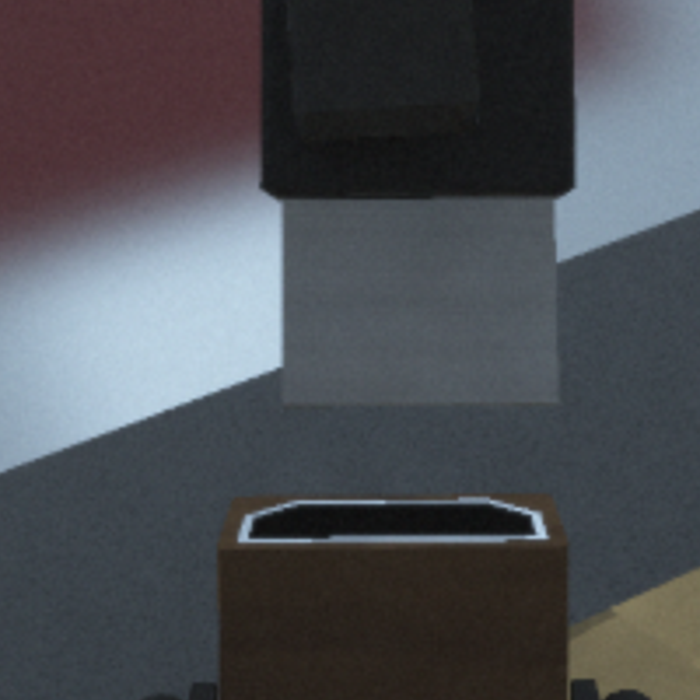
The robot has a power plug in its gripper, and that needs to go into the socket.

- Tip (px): (418, 402)
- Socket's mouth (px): (392, 520)
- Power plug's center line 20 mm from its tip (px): (417, 163)
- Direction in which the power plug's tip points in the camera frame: [0.01, 1.00, -0.09]
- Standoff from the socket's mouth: 0.0092 m
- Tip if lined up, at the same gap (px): (391, 410)
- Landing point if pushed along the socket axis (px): (419, 509)
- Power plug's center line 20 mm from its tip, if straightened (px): (417, 164)
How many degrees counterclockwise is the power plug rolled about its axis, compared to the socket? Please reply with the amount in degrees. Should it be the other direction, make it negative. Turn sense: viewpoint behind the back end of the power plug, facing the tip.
0
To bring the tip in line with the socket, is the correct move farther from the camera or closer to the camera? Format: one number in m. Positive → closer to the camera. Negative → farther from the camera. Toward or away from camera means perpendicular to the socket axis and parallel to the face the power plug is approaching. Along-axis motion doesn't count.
0.0025
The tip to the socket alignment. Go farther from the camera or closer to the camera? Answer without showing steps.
Closer
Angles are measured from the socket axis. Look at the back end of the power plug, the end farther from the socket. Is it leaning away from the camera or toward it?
Away
